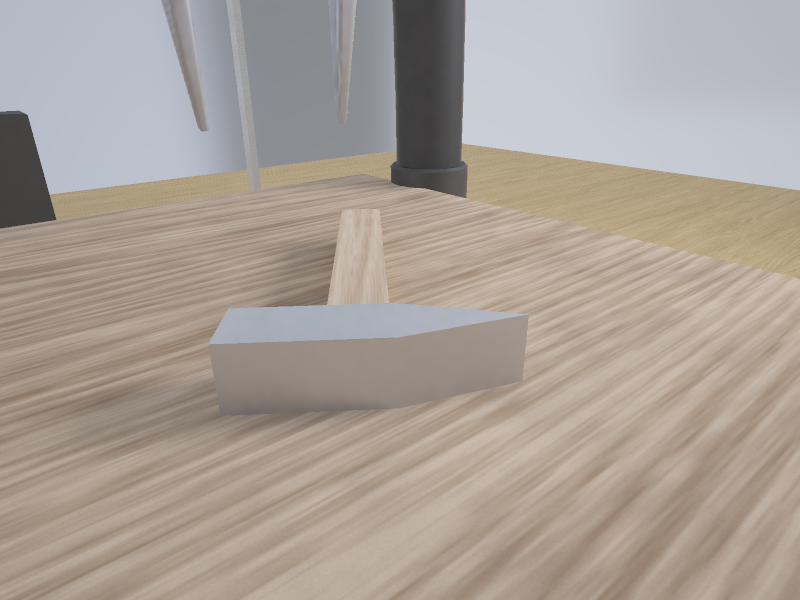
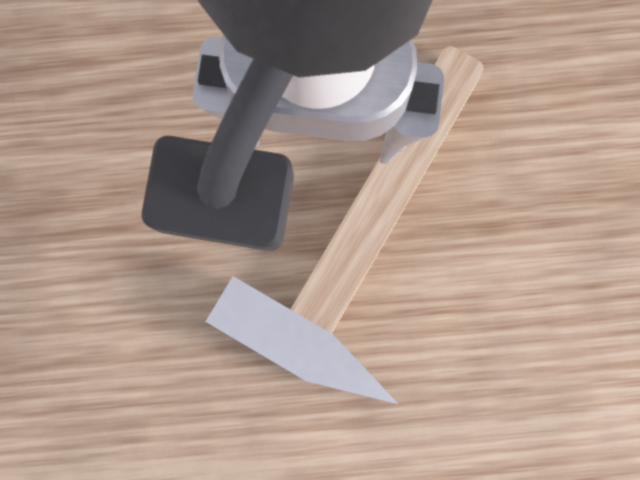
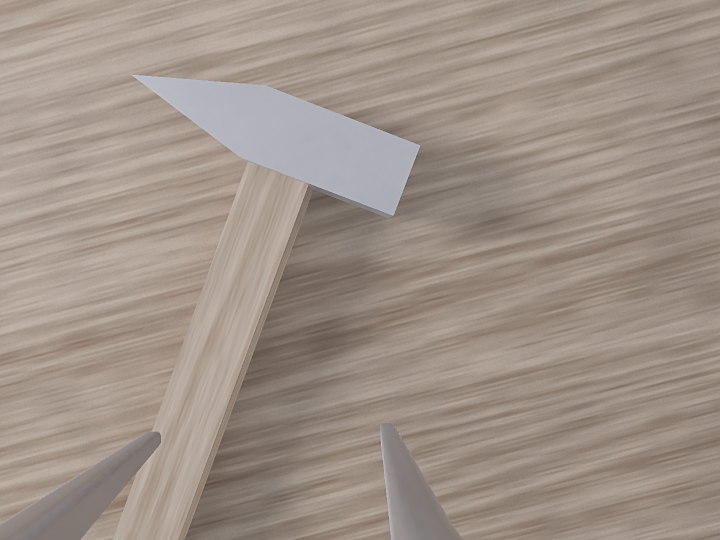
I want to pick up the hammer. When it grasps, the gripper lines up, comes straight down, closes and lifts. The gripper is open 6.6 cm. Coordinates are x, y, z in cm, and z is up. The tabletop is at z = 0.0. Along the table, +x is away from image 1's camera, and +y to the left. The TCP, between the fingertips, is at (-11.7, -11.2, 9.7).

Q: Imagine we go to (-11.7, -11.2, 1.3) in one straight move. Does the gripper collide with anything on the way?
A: Yes.
